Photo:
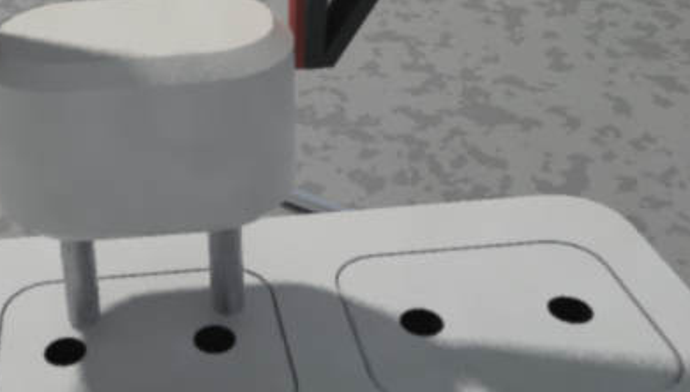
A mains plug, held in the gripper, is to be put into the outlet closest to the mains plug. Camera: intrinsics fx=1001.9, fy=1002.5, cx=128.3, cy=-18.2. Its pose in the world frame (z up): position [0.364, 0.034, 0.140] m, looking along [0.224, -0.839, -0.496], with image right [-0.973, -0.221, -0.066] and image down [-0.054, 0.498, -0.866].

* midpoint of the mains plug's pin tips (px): (156, 313)
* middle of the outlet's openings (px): (139, 345)
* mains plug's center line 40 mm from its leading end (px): (135, 33)
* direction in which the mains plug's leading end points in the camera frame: [0.07, 0.94, 0.33]
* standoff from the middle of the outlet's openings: 0 mm
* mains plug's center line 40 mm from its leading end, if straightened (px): (135, 34)
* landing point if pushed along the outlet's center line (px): (156, 314)
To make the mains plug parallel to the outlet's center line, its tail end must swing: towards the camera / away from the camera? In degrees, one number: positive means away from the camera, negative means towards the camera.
-0.6
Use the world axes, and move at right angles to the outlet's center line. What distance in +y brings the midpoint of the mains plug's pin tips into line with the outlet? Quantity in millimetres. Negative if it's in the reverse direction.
6
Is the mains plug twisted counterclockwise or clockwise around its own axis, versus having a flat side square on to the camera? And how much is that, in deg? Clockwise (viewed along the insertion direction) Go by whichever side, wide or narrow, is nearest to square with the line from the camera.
0.0°
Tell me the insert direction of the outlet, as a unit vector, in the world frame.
[-0.05, 0.16, -0.99]
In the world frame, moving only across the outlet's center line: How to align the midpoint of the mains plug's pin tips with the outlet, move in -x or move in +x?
+x
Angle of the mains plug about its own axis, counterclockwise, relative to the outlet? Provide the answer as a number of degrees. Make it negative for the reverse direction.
-0.6
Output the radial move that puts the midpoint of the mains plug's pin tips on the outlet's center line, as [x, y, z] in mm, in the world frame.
[0.9, 6.1, 1.0]
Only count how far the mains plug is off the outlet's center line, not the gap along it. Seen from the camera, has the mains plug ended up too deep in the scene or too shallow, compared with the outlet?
Too deep
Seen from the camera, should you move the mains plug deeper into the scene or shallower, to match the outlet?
Shallower
